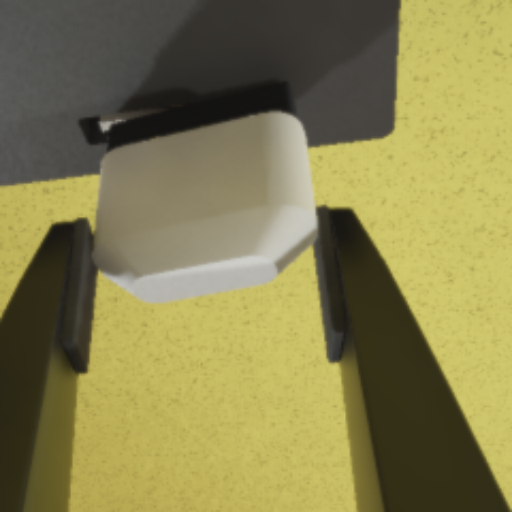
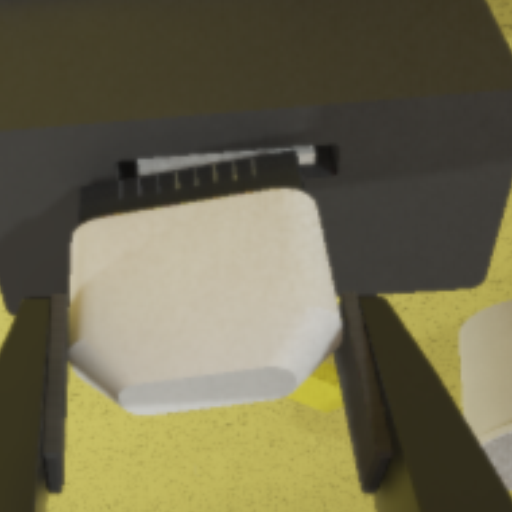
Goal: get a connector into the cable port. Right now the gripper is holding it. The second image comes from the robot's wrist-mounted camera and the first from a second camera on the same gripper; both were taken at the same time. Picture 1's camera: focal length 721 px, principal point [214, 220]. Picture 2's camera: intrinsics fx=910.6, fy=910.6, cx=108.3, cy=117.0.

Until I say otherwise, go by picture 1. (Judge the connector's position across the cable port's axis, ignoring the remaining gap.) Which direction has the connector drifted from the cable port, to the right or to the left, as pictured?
It has drifted to the right.
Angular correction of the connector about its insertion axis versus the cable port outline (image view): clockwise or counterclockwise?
clockwise
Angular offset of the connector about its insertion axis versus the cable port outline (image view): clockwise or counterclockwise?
counterclockwise
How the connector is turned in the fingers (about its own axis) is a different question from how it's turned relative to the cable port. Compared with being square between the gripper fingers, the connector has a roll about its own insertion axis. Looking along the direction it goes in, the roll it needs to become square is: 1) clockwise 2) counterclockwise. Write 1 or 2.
1
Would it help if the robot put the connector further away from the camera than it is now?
Yes
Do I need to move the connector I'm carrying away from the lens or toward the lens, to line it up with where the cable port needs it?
I need to move it away from the lens.
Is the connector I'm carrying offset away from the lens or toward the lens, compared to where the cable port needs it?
It's offset toward the lens.
